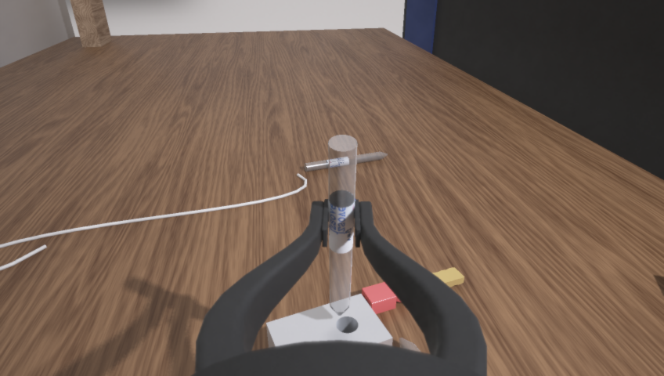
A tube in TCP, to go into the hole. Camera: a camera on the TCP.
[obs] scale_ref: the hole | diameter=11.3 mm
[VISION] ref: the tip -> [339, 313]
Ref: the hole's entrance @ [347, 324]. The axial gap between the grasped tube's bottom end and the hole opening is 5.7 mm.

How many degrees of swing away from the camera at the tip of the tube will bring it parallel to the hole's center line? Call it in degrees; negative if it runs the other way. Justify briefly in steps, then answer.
If it were straight, the tube would be seen about 46° from end-on
It's seen about 33° from end-on
Its back end leans 46 - 33 = 13° towards the camera, so its tip points away from the camera
Answer: -13
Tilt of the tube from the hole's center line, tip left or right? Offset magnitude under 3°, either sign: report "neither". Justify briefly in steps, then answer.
Tip at [339, 313]
50 mm back along its center line: [340, 247]
If it were straight, that would be at [339, 230]
The difference has a component of 1.4 px right
At about 2.3 px/mm, that's 1.4 / 2.3 = 0.6 mm
Its back end leans asin(0.6 / 50) = 1° that way, so its tip points left
Answer: neither
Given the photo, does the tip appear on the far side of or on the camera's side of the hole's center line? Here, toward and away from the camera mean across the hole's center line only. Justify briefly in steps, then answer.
Tip at [339, 313], hole at [347, 324]
Gap along the axis ≈ 5.7 mm
Pushed straight in, it lands at [339, 322]
Its miss has a component of 2.4 px away from the camera
Scale that way ≈ 1.48 px/mm
Offset = 2.4 / 1.48 = 1.6 mm
Answer: far side
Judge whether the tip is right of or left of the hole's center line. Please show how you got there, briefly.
Tip at [339, 313], hole at [347, 324]
Gap along the axis ≈ 5.7 mm
Pushed straight in, it lands at [339, 322]
Its miss has a component of 7.6 px left
Scale that way ≈ 1.98 px/mm
Offset = 7.6 / 1.98 = 3.8 mm
Answer: left
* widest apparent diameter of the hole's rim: 22 px
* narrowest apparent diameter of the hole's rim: 17 px
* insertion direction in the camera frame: [0.01, 0.88, 0.47]
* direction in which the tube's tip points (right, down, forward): [0.00, 0.75, 0.66]
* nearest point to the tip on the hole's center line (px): [347, 316]
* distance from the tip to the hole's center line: 4.2 mm
